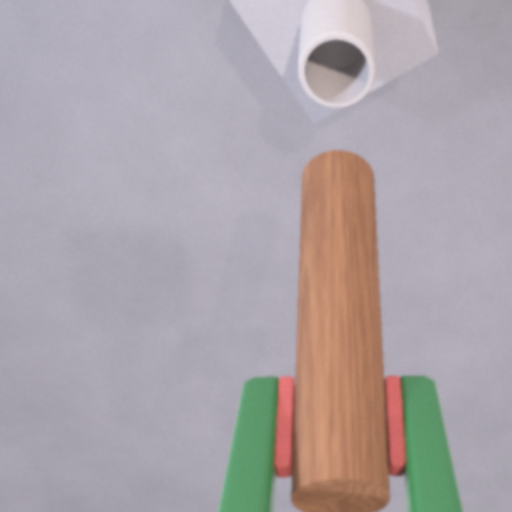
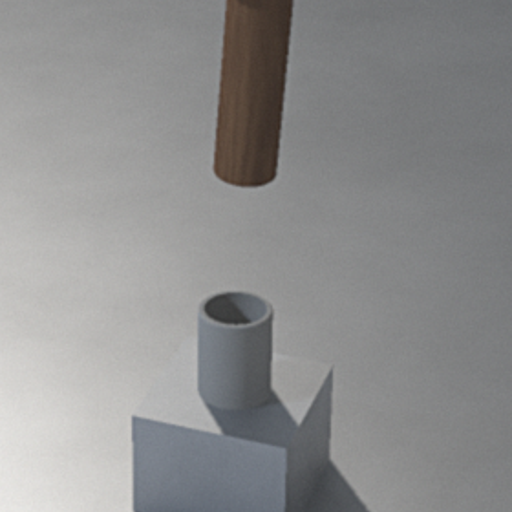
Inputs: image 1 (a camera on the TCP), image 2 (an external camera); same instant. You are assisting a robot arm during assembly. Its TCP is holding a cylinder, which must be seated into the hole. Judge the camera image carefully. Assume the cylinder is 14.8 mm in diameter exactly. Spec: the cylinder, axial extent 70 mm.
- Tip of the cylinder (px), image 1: [338, 180]
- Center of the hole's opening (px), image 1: [336, 72]
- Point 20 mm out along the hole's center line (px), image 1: [337, 119]
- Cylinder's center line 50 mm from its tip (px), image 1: [339, 387]
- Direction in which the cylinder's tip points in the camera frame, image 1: [-0.02, -0.85, 0.53]
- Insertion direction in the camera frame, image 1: [-0.02, -0.79, 0.61]
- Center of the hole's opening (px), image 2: [235, 308]
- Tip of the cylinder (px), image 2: [245, 170]
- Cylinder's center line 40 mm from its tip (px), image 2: [258, 15]
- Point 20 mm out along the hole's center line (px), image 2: [236, 235]
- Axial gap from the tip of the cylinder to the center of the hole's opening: 38.1 mm
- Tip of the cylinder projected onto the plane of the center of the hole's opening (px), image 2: [242, 312]
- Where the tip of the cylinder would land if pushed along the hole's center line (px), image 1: [337, 83]

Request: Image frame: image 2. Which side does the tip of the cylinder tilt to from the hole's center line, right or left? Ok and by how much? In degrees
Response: Left, 4°

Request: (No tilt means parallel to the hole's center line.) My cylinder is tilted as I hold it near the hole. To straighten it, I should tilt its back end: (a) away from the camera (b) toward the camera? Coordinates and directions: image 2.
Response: a

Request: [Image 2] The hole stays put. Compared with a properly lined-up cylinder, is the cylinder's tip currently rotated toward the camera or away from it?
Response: The tip is rotated 4° away from the camera.

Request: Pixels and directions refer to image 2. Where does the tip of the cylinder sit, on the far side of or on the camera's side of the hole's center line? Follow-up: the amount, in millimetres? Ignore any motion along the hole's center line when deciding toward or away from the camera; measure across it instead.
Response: Camera's side, 2.0 mm

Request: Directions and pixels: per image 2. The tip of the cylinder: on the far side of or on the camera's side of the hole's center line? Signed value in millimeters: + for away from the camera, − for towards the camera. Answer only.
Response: -2.0
